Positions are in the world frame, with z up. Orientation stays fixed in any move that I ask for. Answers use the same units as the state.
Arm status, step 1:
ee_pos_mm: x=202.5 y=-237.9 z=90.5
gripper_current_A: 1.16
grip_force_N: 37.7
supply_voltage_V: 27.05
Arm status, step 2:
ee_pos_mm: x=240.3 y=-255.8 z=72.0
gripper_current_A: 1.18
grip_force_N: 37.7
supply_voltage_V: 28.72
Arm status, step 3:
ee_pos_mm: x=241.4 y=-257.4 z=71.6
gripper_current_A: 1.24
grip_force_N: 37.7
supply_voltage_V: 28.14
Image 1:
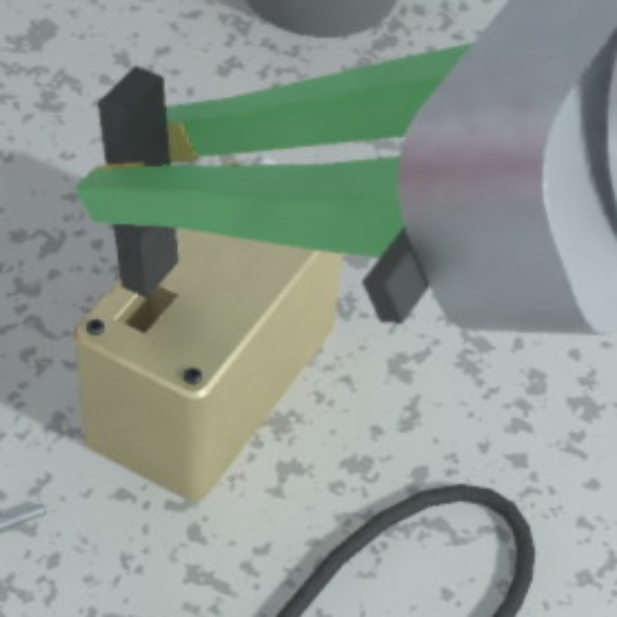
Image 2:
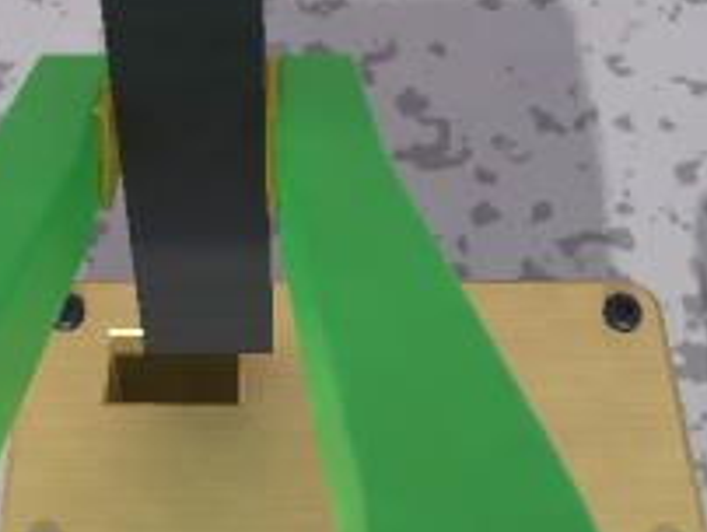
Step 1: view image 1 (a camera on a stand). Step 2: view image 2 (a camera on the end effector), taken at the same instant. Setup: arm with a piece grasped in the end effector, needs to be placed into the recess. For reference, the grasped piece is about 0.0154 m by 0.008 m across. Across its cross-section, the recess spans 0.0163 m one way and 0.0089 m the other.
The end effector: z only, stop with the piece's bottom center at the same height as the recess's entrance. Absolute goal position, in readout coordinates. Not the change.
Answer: x=241.4 y=-257.4 z=65.3
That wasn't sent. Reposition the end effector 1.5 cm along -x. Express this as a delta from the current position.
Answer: x=-15.0 y=0.0 z=0.0
